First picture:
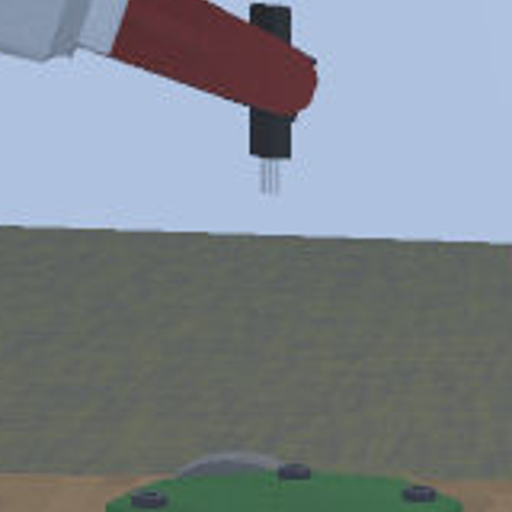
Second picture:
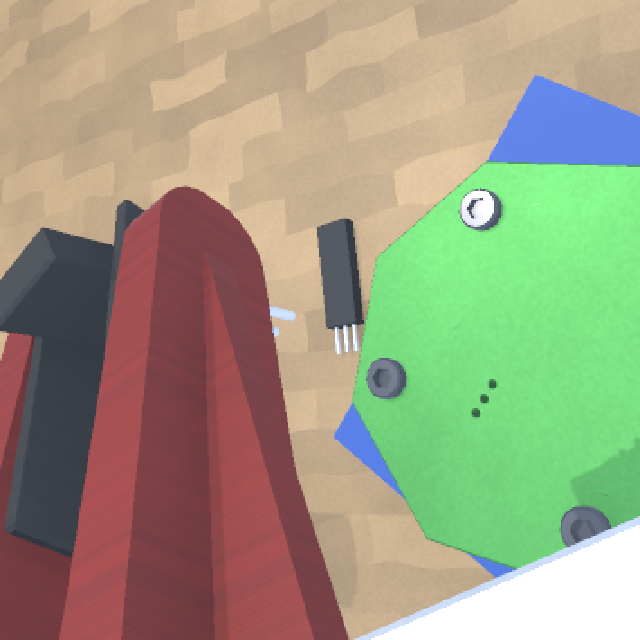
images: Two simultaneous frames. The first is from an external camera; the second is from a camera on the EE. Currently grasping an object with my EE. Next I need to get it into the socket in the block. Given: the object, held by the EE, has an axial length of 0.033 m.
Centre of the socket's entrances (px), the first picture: (262, 492)
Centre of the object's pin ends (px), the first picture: (271, 193)
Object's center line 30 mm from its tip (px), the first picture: (270, 20)
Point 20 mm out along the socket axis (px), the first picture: (258, 385)
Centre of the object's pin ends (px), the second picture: (275, 331)
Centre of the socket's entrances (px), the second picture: (483, 398)
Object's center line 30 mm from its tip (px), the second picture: (43, 283)
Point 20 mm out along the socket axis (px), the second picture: (416, 390)
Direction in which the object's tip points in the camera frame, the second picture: [0.66, 0.23, 0.71]
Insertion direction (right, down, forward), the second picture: [0.65, 0.21, 0.74]
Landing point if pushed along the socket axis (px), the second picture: (503, 371)
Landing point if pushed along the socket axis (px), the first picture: (281, 497)
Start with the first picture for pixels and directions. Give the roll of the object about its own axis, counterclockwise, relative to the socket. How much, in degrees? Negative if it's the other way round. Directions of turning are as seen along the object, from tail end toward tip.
-18.6
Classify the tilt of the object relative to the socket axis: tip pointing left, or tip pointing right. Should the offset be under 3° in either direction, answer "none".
none
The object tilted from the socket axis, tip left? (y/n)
Yes
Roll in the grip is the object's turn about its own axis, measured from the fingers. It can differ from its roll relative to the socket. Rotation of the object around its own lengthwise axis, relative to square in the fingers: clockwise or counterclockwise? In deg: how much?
Counterclockwise, 11.6°
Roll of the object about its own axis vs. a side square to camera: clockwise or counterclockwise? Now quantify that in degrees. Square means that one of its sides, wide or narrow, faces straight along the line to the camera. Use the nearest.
Can't tell exactly from this view: probably between 7.0° clockwise and 36.0° counterclockwise. A closer look or another angle would help.
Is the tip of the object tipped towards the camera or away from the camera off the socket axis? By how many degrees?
Towards, 1.2°
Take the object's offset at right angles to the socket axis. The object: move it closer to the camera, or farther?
Farther
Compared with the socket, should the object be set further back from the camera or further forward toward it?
Further back
